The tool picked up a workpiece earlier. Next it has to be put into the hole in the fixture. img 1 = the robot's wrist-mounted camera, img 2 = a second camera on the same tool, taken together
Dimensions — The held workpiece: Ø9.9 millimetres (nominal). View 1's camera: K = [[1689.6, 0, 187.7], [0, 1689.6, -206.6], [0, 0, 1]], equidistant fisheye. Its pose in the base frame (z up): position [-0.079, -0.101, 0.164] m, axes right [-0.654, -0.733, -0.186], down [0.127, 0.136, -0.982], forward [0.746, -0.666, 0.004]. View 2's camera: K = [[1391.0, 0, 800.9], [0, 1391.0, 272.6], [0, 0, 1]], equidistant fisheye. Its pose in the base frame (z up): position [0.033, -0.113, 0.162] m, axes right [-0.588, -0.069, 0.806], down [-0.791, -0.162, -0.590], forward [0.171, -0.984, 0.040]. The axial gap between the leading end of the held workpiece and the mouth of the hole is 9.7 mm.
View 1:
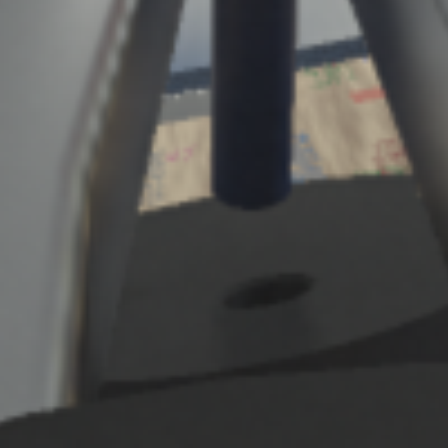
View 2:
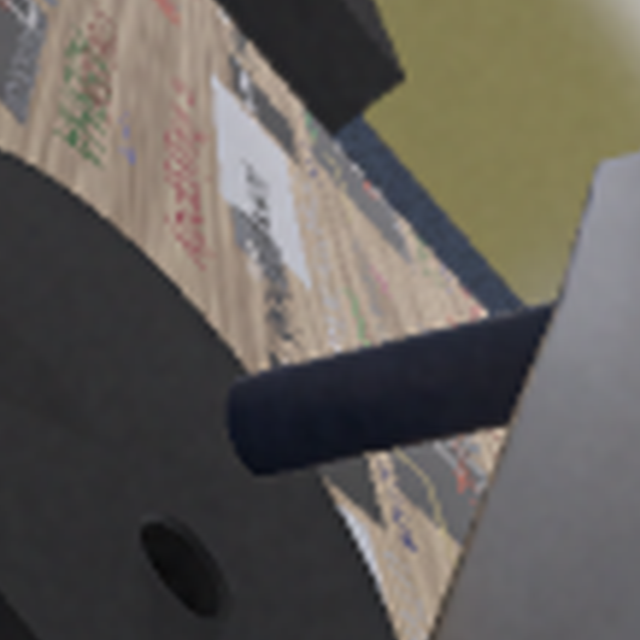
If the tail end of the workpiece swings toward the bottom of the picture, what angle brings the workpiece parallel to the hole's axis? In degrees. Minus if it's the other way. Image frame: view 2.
-21

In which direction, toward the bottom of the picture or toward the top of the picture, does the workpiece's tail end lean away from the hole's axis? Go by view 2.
Down

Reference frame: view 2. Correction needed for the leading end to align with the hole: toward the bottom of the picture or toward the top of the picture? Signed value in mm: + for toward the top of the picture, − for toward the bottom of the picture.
-6

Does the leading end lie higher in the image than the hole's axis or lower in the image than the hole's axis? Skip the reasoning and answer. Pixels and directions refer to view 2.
Higher

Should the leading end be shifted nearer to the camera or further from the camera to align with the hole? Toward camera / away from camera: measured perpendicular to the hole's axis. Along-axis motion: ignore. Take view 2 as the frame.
Nearer

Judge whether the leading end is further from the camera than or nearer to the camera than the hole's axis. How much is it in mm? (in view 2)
11 mm further

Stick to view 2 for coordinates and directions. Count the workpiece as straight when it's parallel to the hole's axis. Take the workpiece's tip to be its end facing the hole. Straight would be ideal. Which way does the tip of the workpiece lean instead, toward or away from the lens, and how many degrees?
Away from the lens, 16°
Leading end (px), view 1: (250, 185)
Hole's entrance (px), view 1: (265, 290)
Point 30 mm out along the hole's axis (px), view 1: (217, 41)
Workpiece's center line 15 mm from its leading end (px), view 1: (253, 84)
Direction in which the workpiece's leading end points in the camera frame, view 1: [0.00, 0.91, 0.41]
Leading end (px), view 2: (256, 425)
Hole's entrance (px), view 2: (186, 565)
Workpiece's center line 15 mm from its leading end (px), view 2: (388, 396)
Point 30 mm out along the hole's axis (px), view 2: (439, 372)
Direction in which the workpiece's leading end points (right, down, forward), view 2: [-0.96, 0.22, 0.18]
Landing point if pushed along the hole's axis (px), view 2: (184, 482)
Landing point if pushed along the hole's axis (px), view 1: (264, 260)
